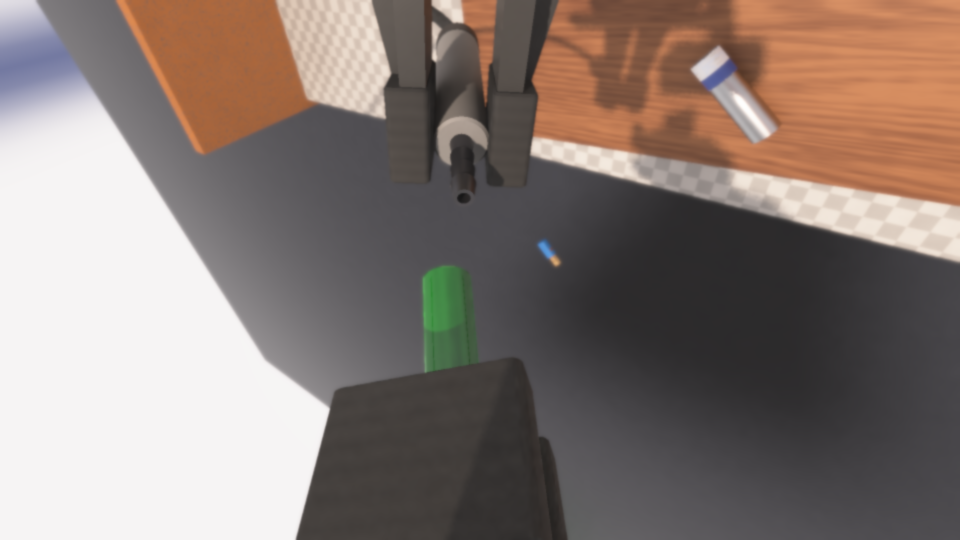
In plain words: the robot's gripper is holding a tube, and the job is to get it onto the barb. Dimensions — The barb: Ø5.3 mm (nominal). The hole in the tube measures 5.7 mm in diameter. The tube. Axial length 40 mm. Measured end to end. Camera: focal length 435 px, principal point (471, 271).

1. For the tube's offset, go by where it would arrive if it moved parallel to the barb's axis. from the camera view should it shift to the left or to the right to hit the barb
to the right

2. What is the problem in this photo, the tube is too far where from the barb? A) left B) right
A

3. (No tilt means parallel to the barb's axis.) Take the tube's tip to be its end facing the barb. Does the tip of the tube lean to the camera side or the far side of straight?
It leans to the camera side, by 9°.

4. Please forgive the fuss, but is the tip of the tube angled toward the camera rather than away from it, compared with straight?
Yes

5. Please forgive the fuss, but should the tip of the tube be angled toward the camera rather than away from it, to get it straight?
No

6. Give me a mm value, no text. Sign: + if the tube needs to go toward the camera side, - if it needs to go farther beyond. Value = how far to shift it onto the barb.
4.9

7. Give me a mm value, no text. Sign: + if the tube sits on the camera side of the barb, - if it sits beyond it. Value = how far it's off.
-4.9

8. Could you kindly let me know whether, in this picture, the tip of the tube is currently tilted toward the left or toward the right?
The tip is tilted toward the left.

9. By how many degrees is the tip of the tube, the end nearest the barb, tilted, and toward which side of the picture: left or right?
2° to the left

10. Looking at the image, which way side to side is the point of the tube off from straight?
Left
